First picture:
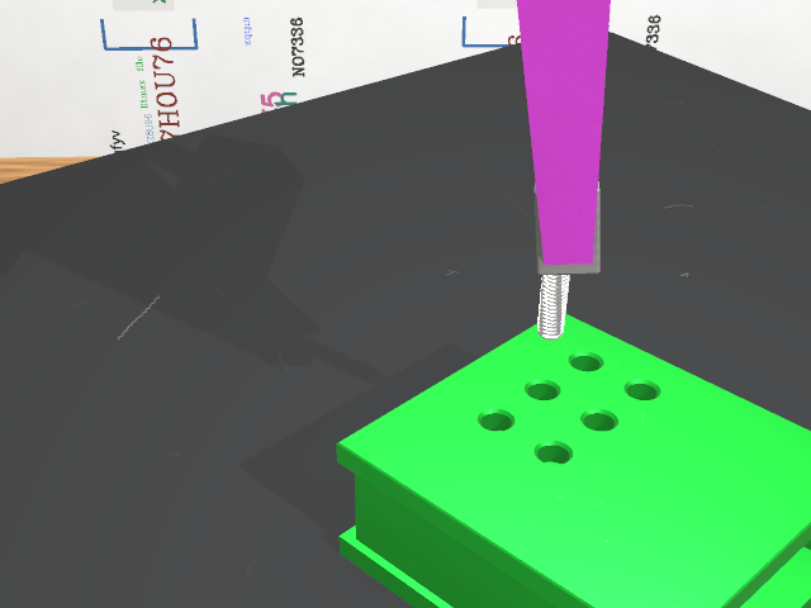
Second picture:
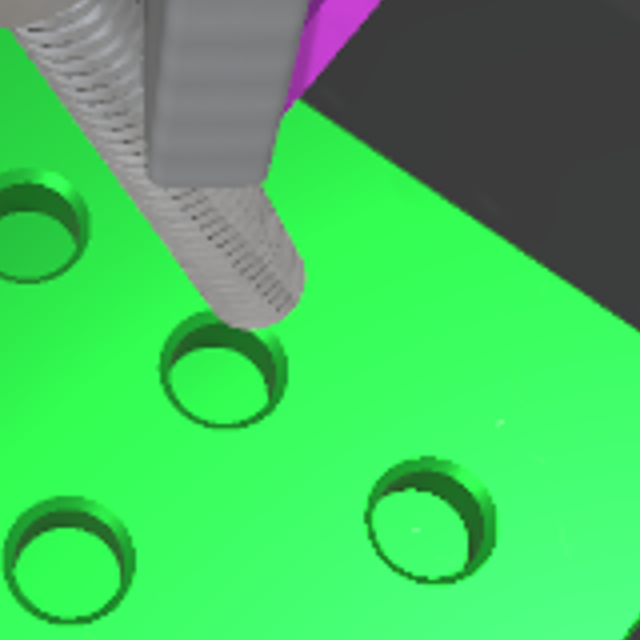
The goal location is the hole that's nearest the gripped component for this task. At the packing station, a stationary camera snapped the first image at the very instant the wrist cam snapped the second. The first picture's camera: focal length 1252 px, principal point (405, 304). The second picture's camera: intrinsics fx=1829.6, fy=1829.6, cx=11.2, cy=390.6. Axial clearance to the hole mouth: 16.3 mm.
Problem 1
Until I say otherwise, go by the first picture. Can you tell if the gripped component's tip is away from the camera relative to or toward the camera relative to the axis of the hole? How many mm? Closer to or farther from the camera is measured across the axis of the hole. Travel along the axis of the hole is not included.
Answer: away, 0.1 mm
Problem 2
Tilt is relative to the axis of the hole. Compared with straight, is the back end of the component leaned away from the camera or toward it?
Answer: Toward the camera
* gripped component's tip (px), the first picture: (550, 330)
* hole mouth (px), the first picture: (542, 389)
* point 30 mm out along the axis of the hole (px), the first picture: (551, 278)
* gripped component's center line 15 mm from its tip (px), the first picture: (554, 288)
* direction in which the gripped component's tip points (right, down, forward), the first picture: [0.03, 0.62, 0.78]
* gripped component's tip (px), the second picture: (256, 283)
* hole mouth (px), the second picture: (223, 368)
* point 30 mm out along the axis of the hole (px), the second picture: (286, 165)
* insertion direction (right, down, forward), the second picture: [0.01, 0.32, 0.95]
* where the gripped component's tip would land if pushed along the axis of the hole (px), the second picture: (225, 378)
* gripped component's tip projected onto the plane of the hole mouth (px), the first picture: (545, 389)
